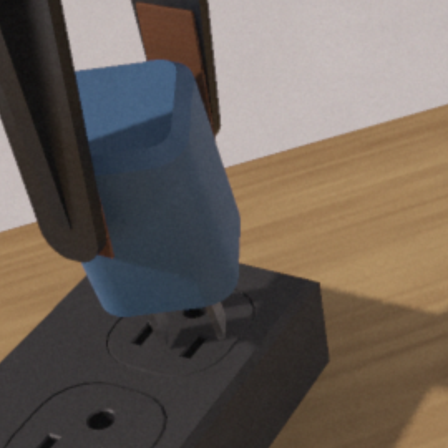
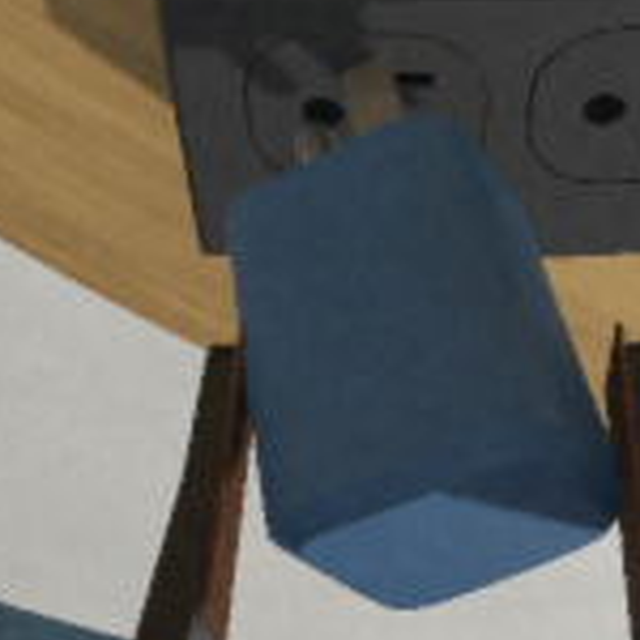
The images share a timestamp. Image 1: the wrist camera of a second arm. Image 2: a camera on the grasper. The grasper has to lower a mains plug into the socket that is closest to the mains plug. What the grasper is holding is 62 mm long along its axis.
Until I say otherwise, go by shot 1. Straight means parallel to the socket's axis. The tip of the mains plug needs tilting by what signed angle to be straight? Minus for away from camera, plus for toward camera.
+10°
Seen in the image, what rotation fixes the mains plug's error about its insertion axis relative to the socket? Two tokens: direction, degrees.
clockwise 26
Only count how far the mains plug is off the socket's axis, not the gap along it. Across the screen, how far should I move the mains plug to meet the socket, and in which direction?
3.5 mm to the left
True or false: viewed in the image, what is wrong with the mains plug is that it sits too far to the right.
True
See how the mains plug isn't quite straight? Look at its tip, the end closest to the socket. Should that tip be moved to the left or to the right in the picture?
Left
